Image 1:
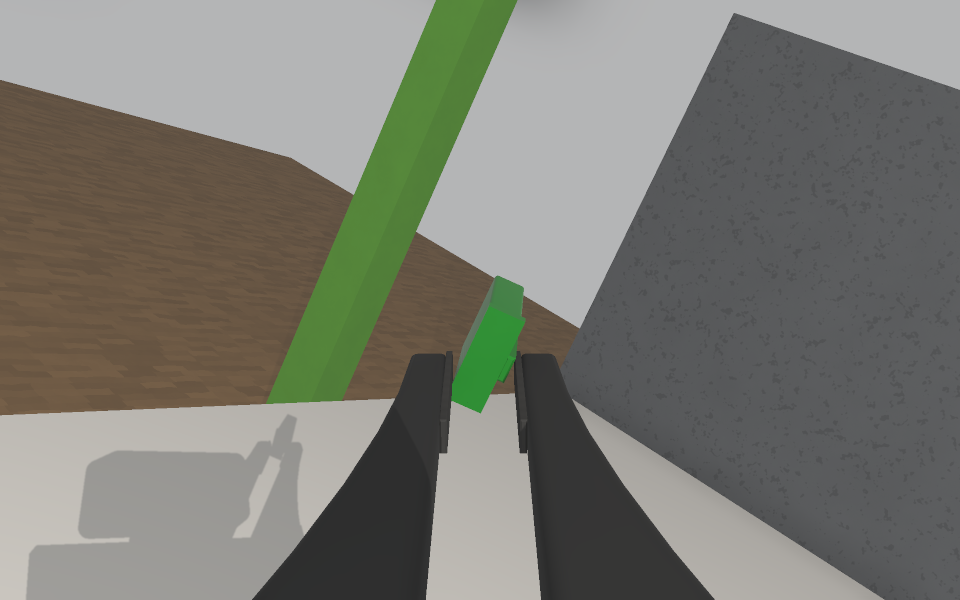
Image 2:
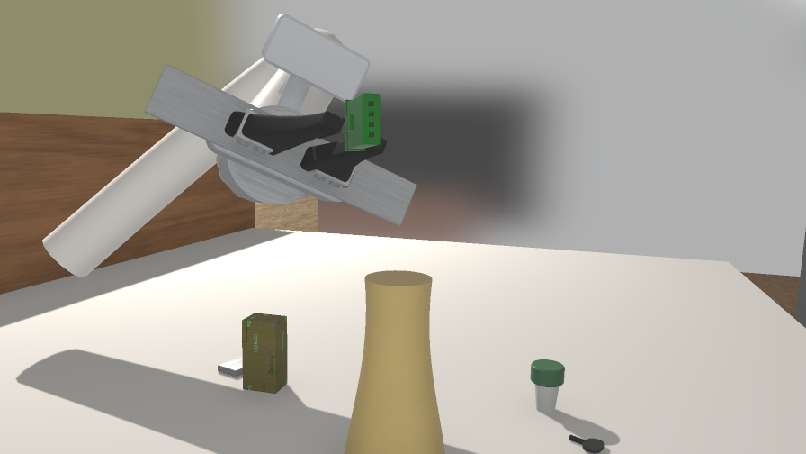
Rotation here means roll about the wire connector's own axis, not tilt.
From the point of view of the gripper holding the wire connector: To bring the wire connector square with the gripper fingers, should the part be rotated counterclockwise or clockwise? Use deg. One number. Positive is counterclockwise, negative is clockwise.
24

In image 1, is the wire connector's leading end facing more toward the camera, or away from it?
Away

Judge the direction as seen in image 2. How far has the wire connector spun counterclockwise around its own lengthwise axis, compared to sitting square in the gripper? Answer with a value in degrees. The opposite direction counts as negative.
24

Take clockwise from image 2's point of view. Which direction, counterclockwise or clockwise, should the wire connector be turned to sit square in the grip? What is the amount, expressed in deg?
24° clockwise

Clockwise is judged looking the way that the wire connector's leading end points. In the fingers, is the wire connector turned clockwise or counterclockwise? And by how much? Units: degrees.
24° clockwise
